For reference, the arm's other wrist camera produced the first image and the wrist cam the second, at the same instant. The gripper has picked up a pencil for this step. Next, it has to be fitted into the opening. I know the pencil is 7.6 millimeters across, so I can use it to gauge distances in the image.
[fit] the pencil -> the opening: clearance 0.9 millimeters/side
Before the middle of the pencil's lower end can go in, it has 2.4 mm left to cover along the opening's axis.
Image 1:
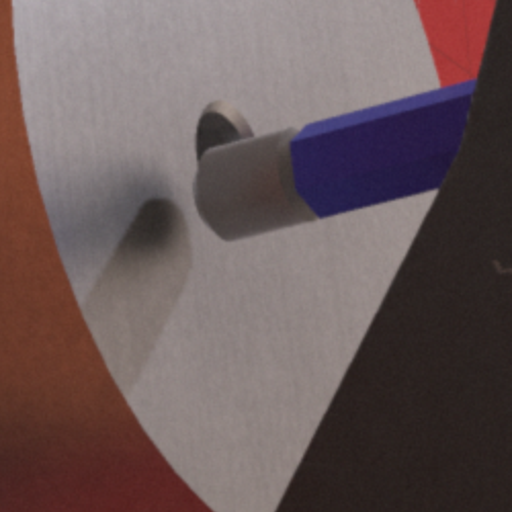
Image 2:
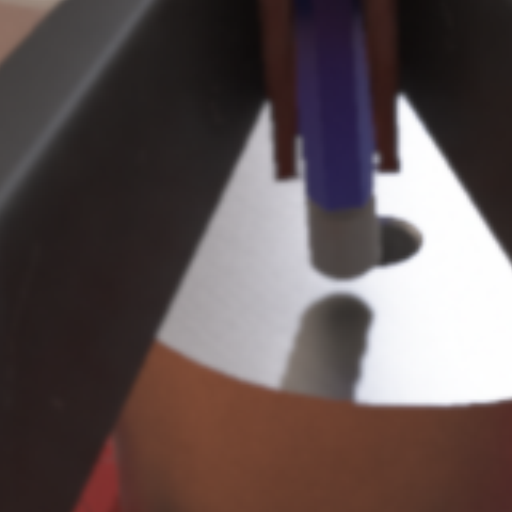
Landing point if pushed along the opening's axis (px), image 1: [186, 204]
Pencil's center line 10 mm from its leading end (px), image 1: [322, 168]
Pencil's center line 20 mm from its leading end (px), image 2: [334, 100]
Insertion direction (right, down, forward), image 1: [-0.92, 0.27, 0.28]
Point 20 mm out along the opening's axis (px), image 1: [443, 106]
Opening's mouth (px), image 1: [231, 163]
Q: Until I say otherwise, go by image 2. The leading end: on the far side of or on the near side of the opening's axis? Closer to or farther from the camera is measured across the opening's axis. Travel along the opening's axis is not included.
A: Near side
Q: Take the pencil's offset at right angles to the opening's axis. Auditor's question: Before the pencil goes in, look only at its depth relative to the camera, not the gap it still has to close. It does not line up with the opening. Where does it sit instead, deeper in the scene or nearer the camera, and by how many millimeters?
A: Nearer the camera, 8.1 mm
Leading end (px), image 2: [345, 266]
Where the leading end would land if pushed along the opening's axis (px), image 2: [346, 285]
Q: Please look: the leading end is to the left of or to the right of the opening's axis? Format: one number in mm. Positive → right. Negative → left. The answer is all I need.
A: -3.6
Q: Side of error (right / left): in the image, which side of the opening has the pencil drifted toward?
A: Left
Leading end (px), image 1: [212, 197]
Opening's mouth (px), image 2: [376, 240]
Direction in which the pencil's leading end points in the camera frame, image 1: [-0.92, 0.27, 0.28]
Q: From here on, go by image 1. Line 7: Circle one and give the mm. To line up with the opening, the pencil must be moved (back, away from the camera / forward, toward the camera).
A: Back, away from the camera, 8.6 mm
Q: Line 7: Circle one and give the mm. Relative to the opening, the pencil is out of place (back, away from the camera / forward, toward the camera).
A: Forward, toward the camera, 8.6 mm
